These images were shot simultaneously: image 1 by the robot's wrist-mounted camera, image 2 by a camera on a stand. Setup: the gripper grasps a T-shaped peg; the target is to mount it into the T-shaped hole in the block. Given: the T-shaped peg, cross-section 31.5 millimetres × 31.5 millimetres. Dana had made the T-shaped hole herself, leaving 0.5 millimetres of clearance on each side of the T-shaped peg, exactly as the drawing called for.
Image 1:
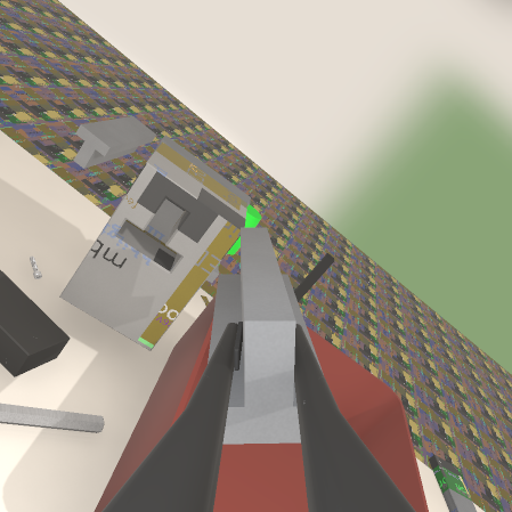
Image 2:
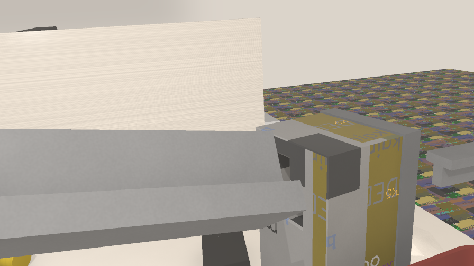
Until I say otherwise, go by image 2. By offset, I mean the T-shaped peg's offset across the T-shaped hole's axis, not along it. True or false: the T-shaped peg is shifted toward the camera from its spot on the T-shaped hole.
True
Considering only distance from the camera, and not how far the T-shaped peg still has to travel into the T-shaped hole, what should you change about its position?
Move it farther from the camera
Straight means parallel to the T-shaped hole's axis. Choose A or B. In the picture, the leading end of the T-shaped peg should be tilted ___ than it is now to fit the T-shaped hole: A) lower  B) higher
B
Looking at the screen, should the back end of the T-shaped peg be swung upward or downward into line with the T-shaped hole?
downward
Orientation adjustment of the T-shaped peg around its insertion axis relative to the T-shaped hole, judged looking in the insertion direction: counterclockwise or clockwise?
clockwise
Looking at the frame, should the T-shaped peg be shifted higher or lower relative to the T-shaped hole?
Lower
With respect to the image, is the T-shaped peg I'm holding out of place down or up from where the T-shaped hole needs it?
up
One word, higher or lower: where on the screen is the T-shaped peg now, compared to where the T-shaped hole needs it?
higher
